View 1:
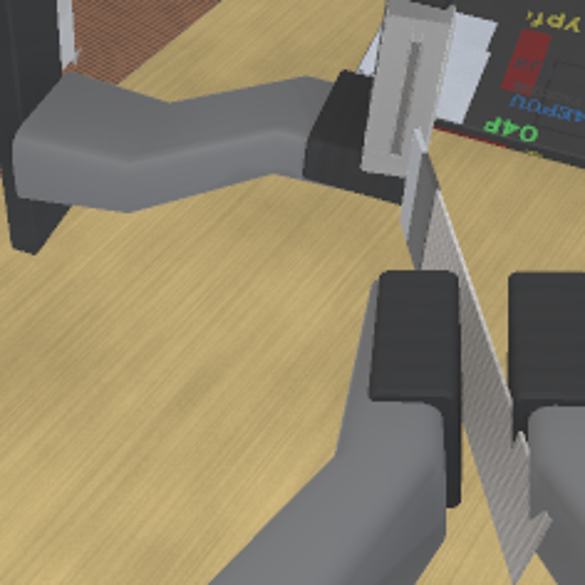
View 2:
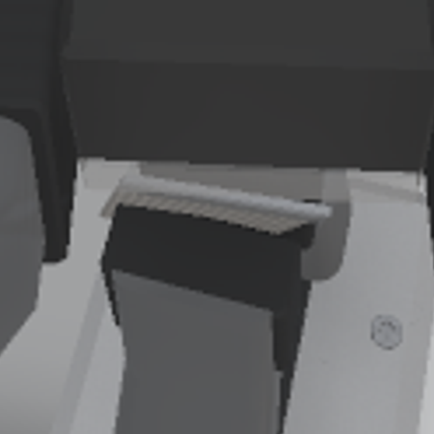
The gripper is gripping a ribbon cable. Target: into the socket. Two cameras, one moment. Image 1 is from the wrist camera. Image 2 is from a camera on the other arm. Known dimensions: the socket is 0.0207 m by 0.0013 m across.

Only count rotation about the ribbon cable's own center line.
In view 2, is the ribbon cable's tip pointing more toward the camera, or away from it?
Toward

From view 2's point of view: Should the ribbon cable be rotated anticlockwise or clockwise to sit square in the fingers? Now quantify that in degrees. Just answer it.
10° clockwise

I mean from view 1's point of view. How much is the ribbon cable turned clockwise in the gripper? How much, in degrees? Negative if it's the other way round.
+10

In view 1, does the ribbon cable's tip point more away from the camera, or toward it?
Away
